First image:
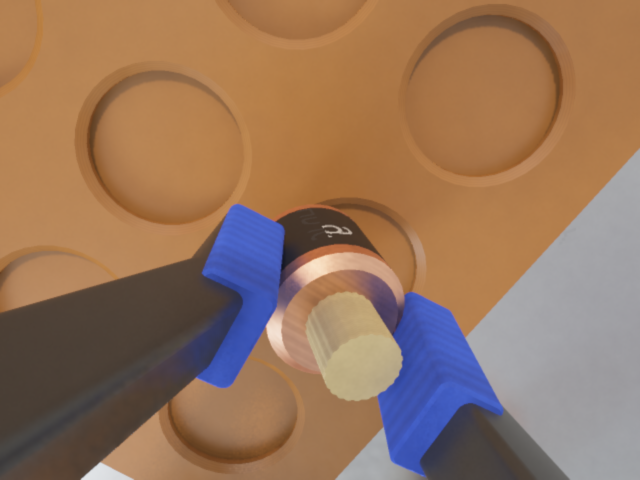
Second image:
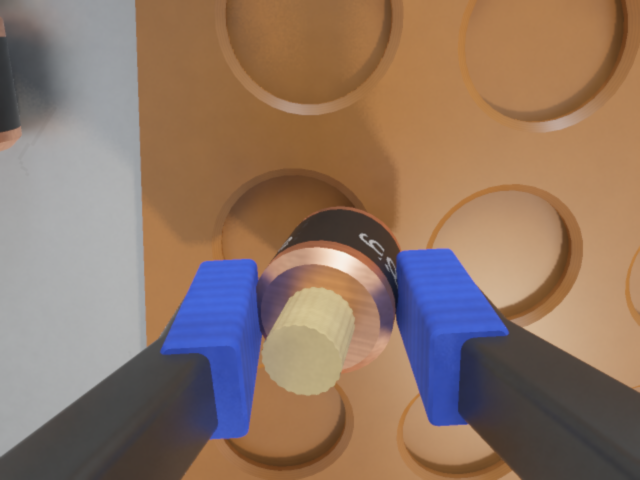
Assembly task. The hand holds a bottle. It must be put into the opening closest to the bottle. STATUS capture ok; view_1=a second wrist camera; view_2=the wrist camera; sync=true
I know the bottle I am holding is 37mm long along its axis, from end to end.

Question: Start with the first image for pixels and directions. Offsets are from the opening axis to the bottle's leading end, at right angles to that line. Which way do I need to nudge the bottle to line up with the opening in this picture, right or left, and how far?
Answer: Right, 8.1 mm

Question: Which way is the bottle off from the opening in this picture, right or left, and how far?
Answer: Left, 8.1 mm

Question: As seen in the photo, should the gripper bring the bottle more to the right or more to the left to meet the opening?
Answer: It should bring it more to the right.

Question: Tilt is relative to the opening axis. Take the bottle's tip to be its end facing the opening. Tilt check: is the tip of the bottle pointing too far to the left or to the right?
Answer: left

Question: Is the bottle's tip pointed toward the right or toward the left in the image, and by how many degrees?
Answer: Toward the left, 12°

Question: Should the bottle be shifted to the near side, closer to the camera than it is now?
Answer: No

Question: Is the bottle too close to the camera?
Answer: Yes.

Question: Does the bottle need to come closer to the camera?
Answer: No.

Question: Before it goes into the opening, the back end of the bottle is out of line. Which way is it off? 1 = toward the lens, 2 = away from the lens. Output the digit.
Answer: 2
